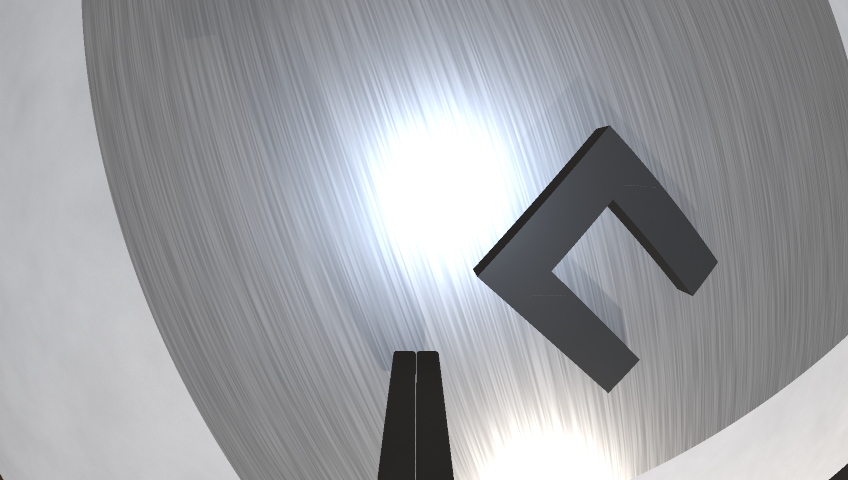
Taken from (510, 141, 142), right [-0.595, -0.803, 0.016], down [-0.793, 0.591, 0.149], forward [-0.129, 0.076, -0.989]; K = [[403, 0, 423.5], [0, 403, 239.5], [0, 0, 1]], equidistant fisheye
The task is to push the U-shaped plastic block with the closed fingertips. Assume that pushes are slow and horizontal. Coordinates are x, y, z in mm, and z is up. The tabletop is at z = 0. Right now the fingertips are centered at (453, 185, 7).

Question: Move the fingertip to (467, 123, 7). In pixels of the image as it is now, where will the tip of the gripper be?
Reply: (532, 250)

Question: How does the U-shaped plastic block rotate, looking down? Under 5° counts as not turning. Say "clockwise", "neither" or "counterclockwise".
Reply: clockwise

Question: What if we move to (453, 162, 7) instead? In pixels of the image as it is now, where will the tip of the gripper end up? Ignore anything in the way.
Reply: (467, 343)
